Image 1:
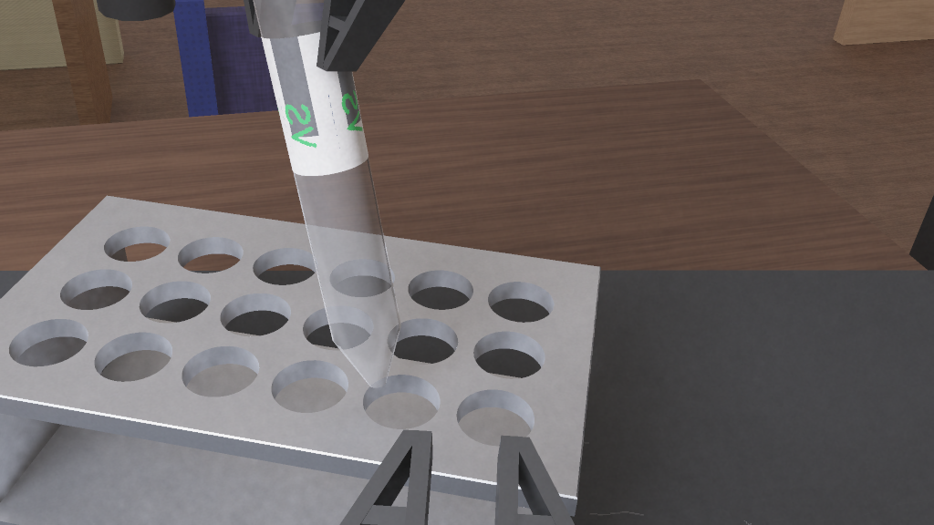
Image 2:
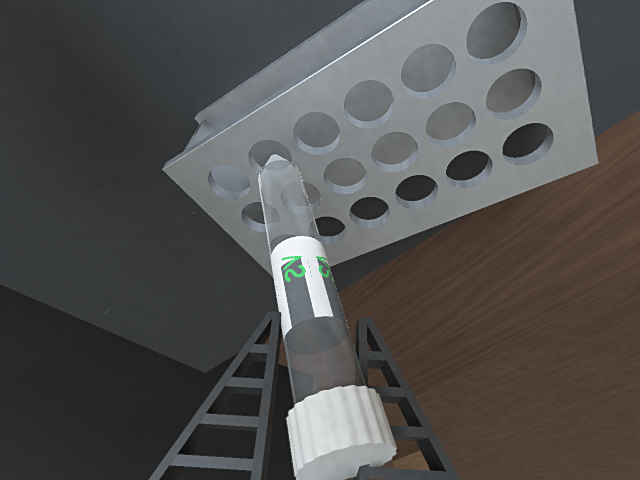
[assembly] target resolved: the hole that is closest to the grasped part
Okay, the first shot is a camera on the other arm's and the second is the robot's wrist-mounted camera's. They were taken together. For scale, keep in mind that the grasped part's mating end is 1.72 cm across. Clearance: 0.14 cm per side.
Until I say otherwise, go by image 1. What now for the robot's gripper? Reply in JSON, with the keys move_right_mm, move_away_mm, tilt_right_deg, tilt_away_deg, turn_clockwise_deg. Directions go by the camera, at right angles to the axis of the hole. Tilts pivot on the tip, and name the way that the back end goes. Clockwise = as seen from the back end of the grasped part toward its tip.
{"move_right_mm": 6.1, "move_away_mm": 0.9, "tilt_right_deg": 10, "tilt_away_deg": -11, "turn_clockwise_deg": 0}
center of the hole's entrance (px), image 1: (401, 401)
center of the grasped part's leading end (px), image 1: (377, 383)
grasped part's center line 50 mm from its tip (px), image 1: (338, 200)
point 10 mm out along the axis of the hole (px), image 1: (401, 372)
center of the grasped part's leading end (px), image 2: (275, 158)
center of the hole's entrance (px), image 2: (270, 159)
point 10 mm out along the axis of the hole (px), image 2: (267, 172)
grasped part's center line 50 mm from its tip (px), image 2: (293, 236)
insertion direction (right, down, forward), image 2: [0.05, -0.68, 0.73]
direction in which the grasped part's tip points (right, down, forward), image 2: [-0.21, -0.67, 0.71]
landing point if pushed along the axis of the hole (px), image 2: (277, 150)
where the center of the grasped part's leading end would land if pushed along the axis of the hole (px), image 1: (378, 403)
